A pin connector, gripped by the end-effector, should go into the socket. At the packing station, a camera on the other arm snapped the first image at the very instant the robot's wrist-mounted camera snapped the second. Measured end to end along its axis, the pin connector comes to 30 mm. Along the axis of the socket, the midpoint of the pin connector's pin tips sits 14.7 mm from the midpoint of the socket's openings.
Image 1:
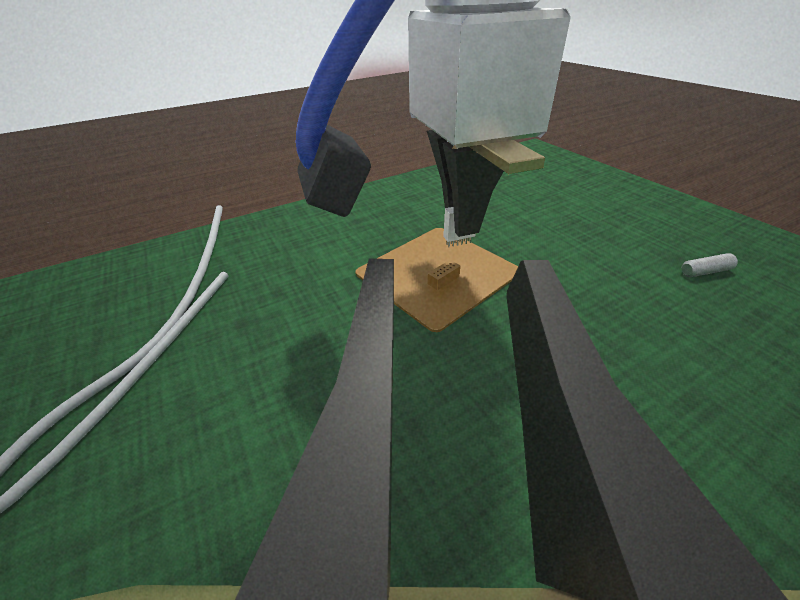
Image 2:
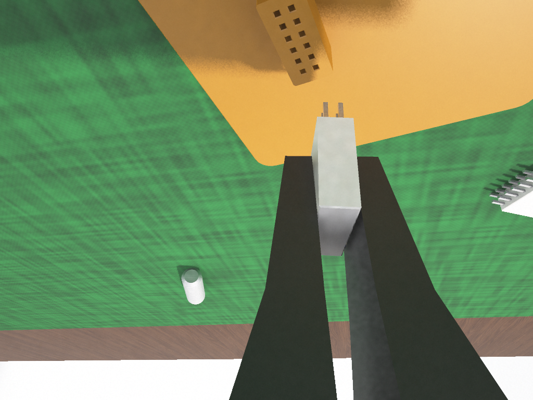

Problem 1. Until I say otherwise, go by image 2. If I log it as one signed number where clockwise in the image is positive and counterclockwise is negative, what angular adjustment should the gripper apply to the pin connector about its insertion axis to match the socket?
-24°

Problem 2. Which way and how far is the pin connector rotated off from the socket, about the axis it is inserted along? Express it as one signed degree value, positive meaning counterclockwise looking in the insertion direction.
-24°

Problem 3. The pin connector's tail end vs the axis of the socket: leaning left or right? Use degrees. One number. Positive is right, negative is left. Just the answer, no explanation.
-1

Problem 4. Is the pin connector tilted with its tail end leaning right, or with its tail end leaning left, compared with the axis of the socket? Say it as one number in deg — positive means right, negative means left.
-1

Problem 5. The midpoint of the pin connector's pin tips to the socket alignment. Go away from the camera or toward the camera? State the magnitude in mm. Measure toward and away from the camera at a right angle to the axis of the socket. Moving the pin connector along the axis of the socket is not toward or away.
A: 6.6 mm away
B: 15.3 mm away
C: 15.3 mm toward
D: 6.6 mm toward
C

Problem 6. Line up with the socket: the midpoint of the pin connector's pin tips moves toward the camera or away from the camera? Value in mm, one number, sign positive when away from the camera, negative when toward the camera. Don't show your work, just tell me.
-15.3

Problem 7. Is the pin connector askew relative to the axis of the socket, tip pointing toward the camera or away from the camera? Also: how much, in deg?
0 degrees
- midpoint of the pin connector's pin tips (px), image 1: (458, 243)
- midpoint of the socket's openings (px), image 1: (444, 269)
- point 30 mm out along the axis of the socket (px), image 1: (446, 235)
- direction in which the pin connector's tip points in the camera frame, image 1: [0.03, 0.73, 0.68]
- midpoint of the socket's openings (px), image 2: (297, 42)
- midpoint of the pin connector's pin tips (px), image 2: (327, 129)
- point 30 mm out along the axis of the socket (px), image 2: (299, 137)
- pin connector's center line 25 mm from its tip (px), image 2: (331, 215)
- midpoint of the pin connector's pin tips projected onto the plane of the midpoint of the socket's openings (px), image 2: (324, 89)
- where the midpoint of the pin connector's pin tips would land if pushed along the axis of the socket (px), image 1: (457, 259)
